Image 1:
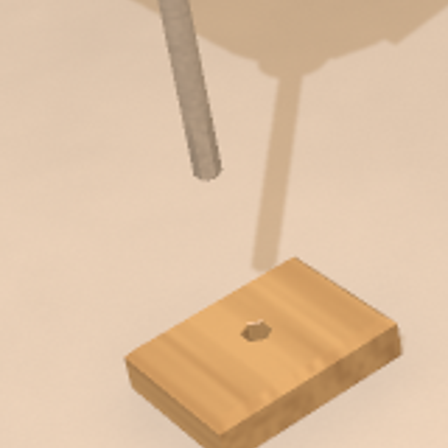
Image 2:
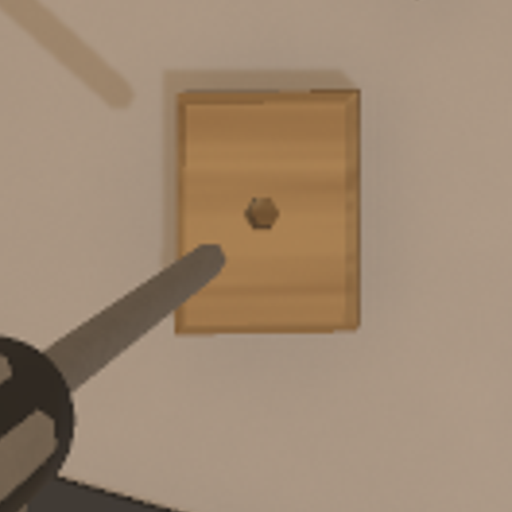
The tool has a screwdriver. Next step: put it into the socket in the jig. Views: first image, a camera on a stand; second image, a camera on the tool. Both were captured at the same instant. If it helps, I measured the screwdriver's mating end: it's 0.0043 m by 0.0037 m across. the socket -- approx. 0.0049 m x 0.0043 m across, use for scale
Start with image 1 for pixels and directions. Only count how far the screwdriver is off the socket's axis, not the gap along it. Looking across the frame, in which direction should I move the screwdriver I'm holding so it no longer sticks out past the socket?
To the right.
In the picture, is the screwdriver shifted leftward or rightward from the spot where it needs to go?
It's shifted leftward.
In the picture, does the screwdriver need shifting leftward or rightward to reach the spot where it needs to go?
It needs shifting rightward.
